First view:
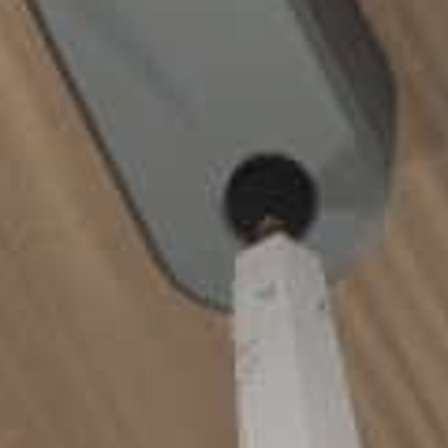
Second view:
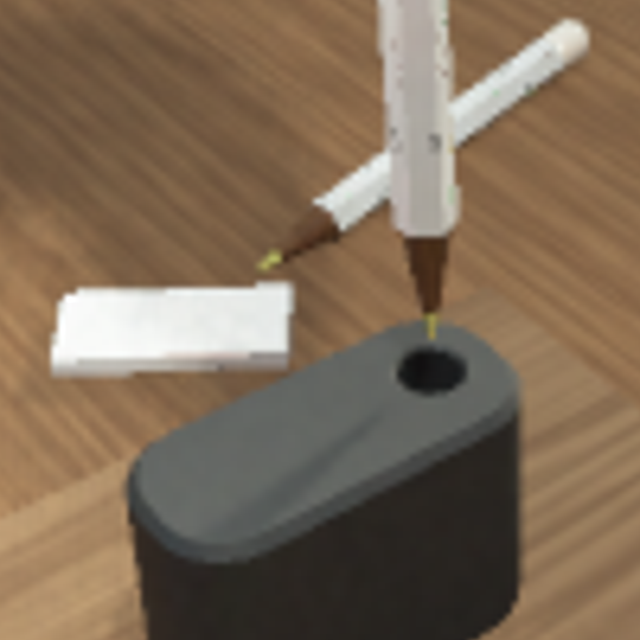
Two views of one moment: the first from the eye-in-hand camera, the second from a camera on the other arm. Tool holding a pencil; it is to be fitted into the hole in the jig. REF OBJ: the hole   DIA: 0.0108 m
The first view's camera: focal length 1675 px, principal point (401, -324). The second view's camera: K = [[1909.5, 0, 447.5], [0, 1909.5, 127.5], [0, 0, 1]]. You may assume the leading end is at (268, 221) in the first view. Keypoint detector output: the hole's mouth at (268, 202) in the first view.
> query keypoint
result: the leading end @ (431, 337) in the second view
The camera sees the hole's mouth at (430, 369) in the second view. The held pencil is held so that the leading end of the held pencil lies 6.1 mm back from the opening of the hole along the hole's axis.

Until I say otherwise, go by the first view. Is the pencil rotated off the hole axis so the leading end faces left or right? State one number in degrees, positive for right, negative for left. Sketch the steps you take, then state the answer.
Leading end at (268, 221)
50 mm back along its center line: (291, 399)
If it were straight, that would be at (206, 406)
The difference has a component of 78.0 px right
At about 12.06 px/mm, that's 78.0 / 12.06 = 6.5 mm
Its rear end leans asin(6.5 / 50) = 7° that way, so its leading end points left
Answer: -7

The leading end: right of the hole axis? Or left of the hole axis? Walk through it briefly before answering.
Leading end at (268, 221), hole at (268, 202)
Gap along the axis ≈ 6.1 mm
Pushed straight in, it lands at (274, 205)
Its miss has a component of 6.6 px right
Scale that way ≈ 8.6 px/mm
Offset = 6.6 / 8.6 = 0.8 mm
Answer: right

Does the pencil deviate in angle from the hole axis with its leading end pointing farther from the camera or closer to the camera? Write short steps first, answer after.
Leading end at (268, 221)
50 mm back along its center line: (291, 399)
If it were straight, that would be at (206, 406)
The difference has a component of 32.9 px closer to the camera
At about 12.09 px/mm, that's 32.9 / 12.09 = 2.7 mm
Its rear end leans asin(2.7 / 50) = 3° that way, so its leading end points farther from the camera
Answer: farther
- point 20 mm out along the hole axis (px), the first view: (248, 258)
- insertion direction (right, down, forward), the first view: [0.02, 0.02, 1.00]
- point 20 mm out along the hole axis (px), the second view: (428, 270)
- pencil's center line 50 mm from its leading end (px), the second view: (415, 44)
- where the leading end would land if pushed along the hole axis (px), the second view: (432, 366)

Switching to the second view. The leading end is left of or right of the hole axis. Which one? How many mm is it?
right, 0.3 mm

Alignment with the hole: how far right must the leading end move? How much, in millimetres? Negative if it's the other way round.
-0.3
